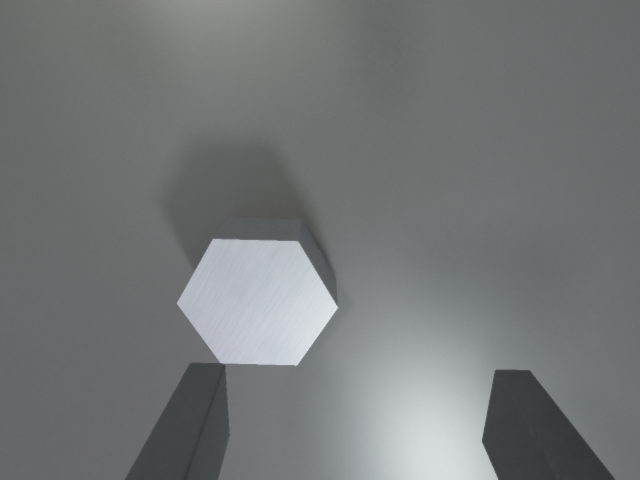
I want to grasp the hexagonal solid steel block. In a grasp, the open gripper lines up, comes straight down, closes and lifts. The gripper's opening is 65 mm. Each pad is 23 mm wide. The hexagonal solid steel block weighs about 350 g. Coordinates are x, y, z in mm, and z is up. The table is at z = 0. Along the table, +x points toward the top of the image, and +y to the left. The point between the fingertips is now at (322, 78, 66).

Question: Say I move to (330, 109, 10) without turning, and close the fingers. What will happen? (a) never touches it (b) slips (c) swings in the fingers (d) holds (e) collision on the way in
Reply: d
